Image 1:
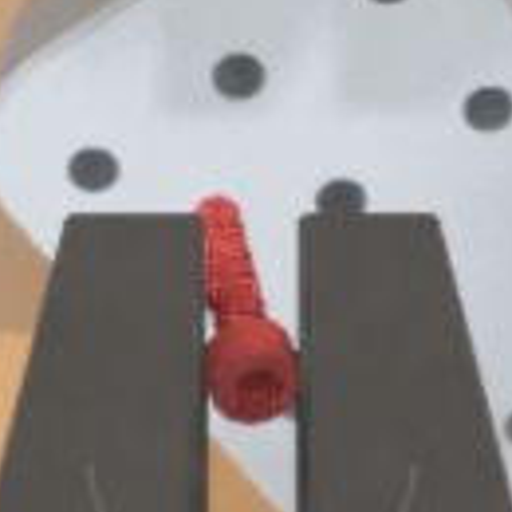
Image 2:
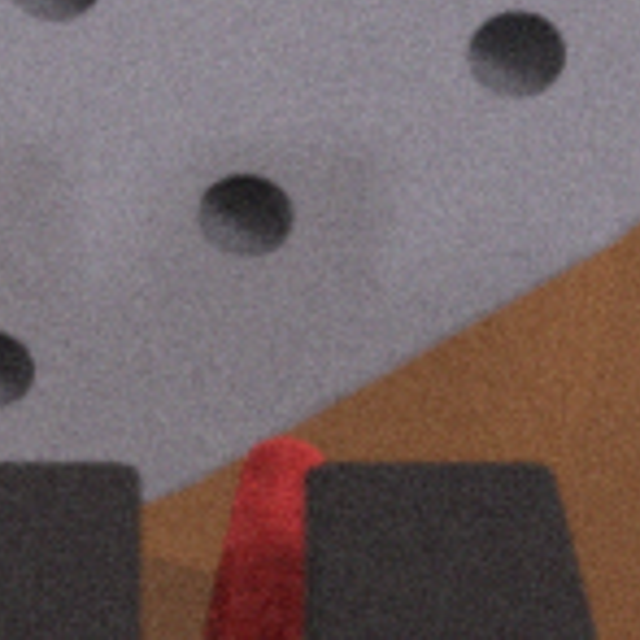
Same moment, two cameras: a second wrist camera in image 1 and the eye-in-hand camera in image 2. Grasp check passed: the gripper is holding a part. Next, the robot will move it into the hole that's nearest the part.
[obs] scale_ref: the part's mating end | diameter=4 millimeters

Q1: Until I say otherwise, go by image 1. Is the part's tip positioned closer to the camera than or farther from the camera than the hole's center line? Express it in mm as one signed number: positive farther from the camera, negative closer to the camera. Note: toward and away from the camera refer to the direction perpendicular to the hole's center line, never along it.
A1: -0.1
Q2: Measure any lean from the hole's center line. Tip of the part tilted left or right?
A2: Left
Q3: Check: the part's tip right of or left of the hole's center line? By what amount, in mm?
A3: Left, 2.3 mm
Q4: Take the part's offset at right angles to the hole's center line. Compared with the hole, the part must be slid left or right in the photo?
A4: Right
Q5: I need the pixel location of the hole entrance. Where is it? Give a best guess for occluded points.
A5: (238, 76)
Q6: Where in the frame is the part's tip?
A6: (215, 216)
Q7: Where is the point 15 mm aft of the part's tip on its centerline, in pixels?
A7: (245, 343)
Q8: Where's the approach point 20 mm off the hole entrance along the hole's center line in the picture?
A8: (245, 213)
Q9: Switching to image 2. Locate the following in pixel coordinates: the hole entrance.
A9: (245, 216)
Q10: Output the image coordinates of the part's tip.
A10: (286, 472)
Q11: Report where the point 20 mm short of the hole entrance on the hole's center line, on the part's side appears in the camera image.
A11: (233, 465)
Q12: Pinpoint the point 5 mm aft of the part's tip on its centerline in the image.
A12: (270, 550)
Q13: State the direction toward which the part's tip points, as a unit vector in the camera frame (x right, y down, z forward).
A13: [0.16, -0.37, 0.92]
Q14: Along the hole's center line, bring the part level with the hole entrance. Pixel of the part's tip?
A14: (291, 217)
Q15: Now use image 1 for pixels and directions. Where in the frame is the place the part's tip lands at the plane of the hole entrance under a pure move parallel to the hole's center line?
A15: (212, 76)
